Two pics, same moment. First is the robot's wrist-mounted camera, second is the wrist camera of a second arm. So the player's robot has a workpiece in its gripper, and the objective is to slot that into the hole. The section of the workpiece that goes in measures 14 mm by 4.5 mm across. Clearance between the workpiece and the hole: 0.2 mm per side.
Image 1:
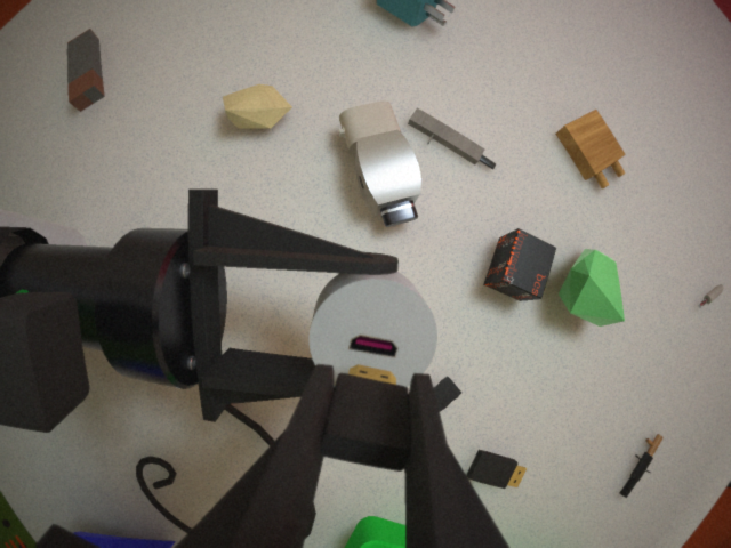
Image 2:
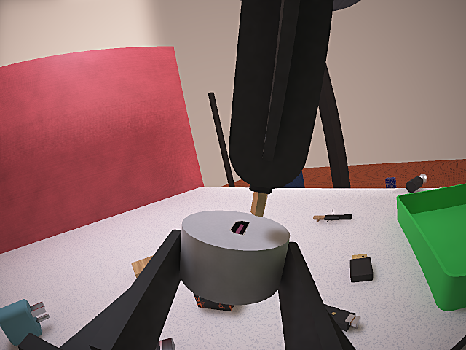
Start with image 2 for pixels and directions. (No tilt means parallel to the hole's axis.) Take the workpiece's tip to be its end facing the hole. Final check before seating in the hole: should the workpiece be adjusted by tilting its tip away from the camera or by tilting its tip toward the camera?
It should be adjusted by tilting its tip 7° toward the camera.
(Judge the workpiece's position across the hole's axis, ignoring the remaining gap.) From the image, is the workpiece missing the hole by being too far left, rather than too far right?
No
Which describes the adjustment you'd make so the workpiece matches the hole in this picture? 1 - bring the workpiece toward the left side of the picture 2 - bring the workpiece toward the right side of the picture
1
